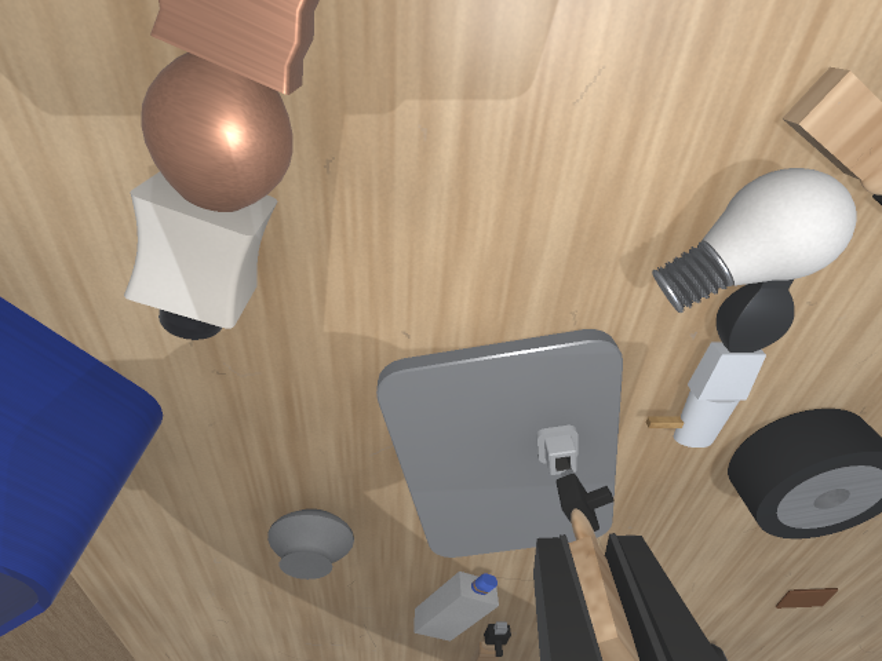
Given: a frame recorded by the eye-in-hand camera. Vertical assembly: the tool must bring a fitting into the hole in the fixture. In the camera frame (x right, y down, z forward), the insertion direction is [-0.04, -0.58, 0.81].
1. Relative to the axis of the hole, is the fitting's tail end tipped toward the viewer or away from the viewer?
toward
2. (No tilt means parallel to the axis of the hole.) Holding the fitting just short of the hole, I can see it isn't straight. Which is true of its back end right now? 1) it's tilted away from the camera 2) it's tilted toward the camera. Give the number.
2
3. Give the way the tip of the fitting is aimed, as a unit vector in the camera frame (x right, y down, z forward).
[0.08, -0.41, 0.91]
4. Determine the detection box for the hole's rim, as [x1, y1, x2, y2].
[556, 456, 570, 471]
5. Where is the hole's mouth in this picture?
(563, 463)
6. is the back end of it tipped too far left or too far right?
left
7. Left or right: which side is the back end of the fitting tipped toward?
Left
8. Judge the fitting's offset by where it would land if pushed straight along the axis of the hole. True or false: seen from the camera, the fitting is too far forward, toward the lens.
True
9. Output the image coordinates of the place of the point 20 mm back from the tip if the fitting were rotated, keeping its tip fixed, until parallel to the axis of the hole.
(592, 547)
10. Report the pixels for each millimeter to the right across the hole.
3.5
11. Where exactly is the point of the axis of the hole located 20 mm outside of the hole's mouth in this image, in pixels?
(582, 527)
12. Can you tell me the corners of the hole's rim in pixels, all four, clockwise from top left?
(556, 458), (569, 456), (570, 469), (556, 471)
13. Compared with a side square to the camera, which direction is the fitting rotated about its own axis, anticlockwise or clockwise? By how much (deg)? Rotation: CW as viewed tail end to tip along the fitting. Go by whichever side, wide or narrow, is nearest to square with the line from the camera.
Unclear from this view: somewhere between 5° clockwise and 25° anticlockwise. A closer look or another angle would help.
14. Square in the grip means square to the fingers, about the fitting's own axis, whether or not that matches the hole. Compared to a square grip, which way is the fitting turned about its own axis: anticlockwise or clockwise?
anticlockwise
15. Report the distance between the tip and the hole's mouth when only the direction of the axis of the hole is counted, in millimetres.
7.9
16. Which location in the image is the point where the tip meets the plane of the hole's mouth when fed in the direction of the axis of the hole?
(563, 453)
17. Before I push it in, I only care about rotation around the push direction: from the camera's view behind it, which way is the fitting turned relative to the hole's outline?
Counterclockwise
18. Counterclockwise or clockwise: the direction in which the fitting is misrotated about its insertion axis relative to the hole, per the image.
counterclockwise
